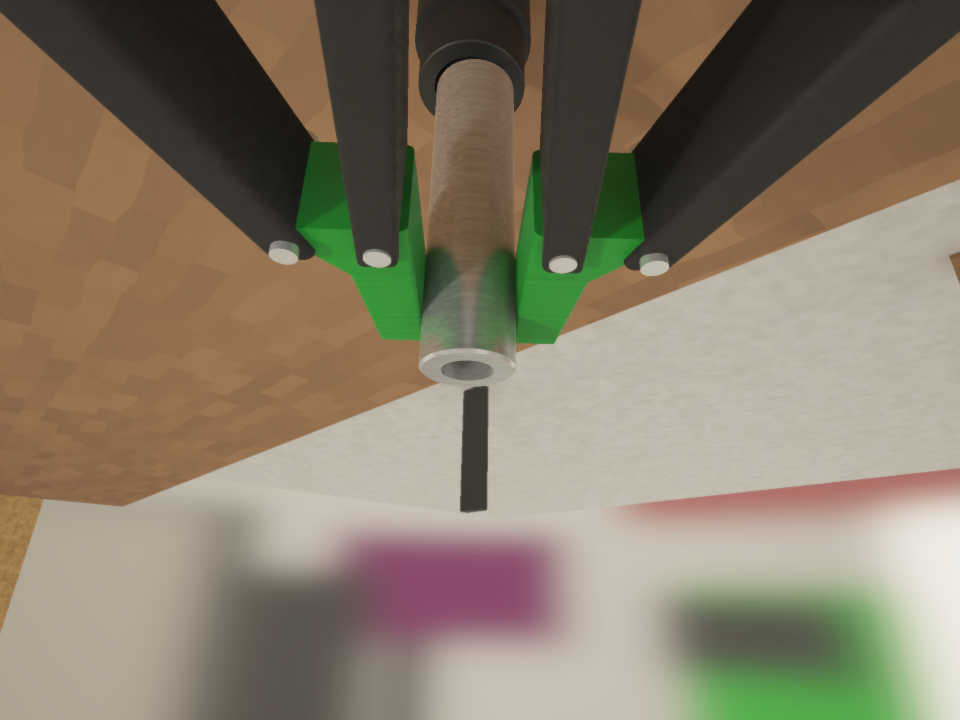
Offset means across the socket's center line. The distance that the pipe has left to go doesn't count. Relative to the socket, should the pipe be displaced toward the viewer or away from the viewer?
Away from the viewer
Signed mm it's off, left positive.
-1.0 mm
